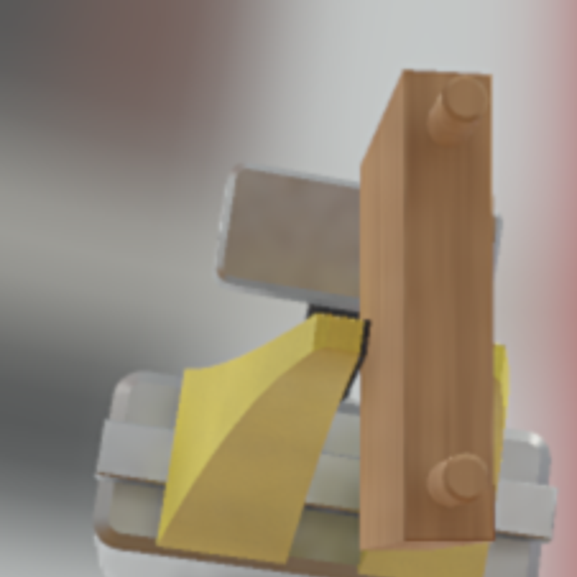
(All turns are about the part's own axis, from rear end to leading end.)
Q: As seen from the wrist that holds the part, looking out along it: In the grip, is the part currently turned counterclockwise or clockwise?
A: clockwise
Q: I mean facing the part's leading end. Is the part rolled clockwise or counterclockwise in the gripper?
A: counterclockwise
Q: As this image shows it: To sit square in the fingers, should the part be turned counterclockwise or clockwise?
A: clockwise
